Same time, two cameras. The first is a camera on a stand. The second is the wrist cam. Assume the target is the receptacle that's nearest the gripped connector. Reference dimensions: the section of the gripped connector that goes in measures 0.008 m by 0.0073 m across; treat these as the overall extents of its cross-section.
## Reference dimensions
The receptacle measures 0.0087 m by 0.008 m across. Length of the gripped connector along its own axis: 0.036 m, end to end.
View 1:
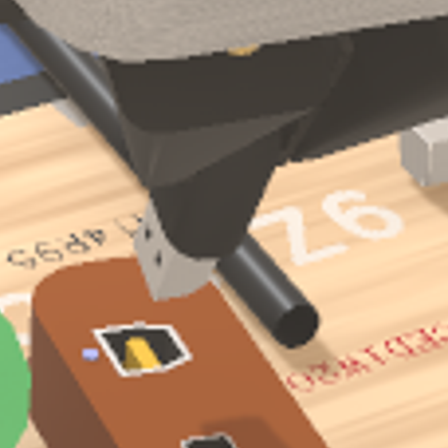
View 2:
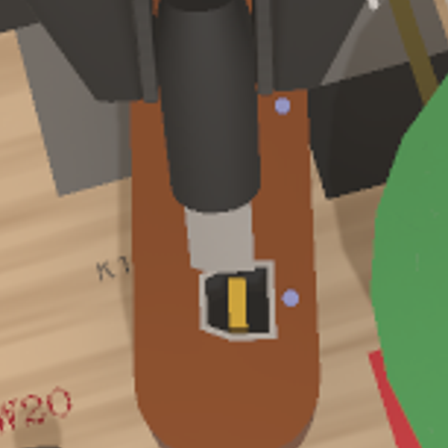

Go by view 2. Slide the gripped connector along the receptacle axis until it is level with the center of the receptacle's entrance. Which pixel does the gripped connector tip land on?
(224, 278)

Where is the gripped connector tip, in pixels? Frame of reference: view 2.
(221, 249)

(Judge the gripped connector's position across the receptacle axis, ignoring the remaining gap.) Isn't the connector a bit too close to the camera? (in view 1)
Yes

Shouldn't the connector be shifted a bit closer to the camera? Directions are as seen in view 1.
No

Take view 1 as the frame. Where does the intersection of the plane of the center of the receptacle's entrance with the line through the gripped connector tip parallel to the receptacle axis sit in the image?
(165, 359)

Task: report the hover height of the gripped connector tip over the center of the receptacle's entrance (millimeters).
12.4 mm

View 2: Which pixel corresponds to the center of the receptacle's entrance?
(237, 300)

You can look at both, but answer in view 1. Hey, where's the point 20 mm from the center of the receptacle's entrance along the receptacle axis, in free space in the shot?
(153, 200)

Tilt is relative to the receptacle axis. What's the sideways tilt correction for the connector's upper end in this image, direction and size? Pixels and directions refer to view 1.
Left, 11°

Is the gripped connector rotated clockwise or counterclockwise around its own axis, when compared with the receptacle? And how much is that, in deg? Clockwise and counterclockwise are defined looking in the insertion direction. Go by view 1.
counterclockwise, 2°

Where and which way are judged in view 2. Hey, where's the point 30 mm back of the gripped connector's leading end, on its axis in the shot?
(204, 36)

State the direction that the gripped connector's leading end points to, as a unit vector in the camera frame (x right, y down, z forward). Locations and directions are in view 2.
[0.07, 0.65, 0.76]

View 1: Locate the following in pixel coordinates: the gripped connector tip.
(171, 268)

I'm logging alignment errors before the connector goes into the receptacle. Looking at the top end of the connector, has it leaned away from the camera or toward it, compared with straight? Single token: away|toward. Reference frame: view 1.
toward

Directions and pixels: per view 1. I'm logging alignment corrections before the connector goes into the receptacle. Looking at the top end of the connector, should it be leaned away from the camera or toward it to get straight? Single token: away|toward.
away

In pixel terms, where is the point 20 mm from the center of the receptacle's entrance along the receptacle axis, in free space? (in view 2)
(234, 254)

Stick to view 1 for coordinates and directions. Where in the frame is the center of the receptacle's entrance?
(144, 347)
